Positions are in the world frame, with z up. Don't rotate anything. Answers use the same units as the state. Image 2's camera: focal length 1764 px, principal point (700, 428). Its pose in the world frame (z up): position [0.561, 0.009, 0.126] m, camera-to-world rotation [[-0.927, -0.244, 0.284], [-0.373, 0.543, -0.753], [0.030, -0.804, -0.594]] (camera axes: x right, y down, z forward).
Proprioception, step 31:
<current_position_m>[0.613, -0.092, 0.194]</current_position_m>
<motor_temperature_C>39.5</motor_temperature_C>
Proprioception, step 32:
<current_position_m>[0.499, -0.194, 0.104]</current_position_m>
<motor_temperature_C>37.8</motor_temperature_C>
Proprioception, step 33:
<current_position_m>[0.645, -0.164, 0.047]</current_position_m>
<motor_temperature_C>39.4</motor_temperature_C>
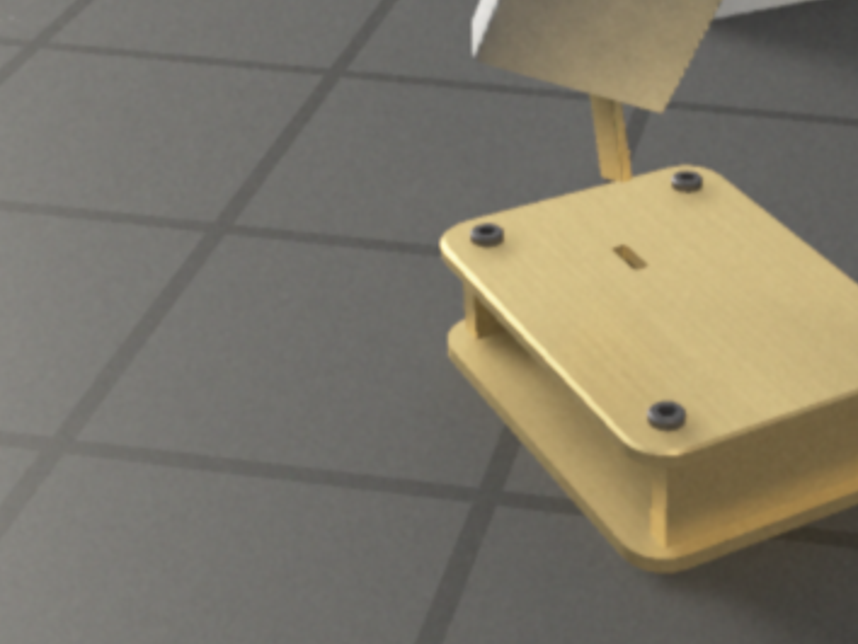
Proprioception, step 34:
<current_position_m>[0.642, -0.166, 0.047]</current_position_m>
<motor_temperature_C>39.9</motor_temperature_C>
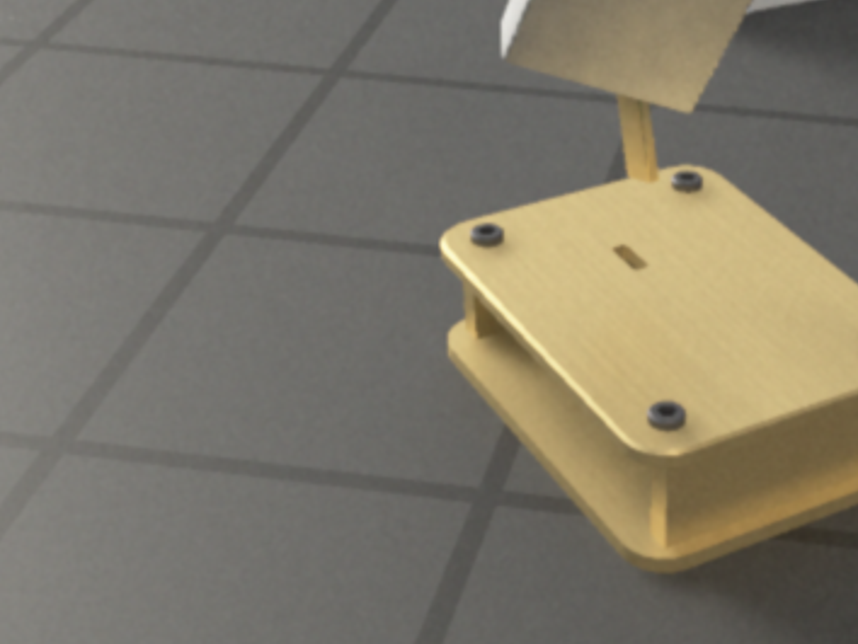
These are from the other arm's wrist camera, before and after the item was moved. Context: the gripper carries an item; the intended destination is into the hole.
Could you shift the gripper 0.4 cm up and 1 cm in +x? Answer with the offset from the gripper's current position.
[0.010, 0.000, 0.004]
